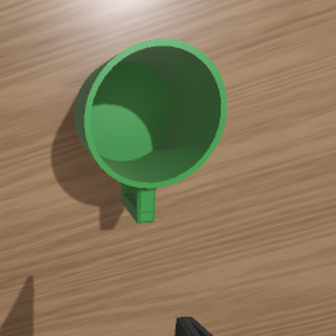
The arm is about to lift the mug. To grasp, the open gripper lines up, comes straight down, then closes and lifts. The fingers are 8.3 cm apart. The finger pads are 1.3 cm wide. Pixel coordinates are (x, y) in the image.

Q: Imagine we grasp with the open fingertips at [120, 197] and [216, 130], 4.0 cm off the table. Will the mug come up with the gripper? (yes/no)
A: yes
